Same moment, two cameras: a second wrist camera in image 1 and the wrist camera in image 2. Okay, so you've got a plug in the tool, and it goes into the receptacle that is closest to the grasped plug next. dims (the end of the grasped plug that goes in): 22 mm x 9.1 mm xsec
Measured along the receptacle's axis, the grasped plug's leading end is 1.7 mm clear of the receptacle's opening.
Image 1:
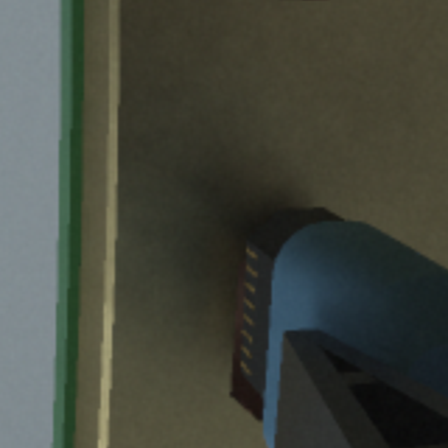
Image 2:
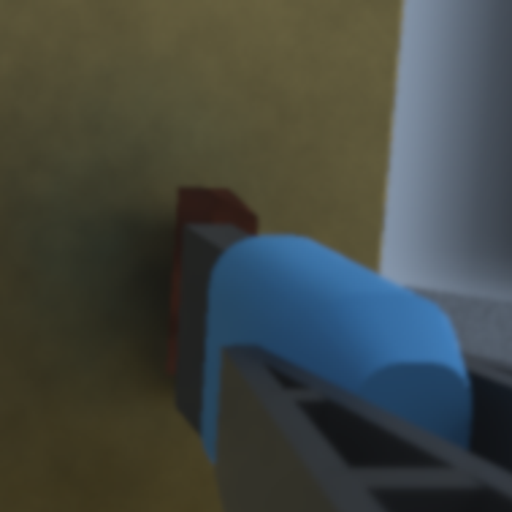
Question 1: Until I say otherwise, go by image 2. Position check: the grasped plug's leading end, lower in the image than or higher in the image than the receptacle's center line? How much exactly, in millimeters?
lower, 3.6 mm
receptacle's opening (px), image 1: [274, 329]
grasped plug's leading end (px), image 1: [280, 303]
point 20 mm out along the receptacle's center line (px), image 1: [336, 389]
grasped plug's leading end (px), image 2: [216, 315]
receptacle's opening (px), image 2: [213, 282]
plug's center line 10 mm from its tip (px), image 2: [249, 342]
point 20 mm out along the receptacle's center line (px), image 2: [283, 334]
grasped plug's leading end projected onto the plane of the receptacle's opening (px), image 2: [211, 311]
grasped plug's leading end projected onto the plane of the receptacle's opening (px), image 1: [276, 299]
